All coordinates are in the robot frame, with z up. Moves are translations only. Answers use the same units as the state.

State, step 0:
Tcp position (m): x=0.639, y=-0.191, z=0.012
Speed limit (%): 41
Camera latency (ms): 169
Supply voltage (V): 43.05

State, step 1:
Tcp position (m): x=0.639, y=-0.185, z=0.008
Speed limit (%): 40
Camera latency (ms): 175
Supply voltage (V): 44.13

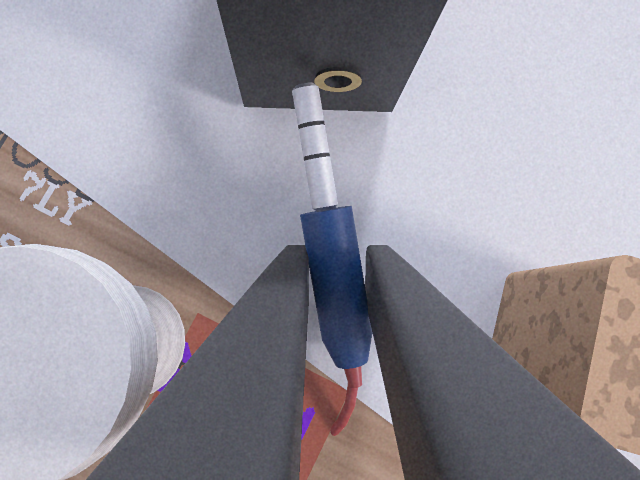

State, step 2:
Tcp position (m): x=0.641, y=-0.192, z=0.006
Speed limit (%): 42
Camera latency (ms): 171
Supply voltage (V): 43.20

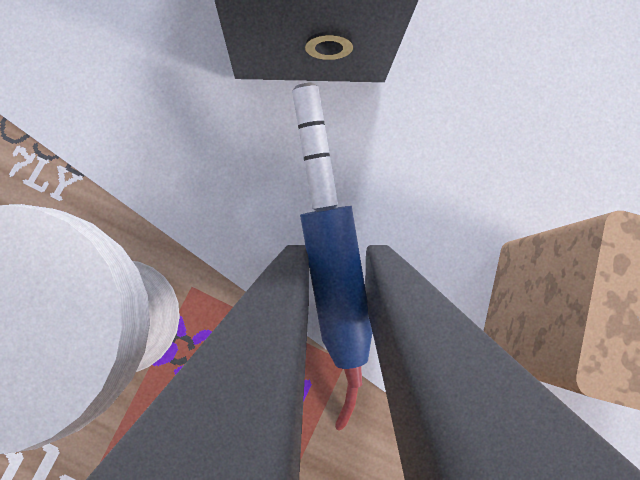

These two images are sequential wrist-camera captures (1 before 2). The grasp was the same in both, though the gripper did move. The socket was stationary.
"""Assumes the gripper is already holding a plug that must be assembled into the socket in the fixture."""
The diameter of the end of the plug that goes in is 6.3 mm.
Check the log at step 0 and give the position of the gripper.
x=0.639, y=-0.191, z=0.012
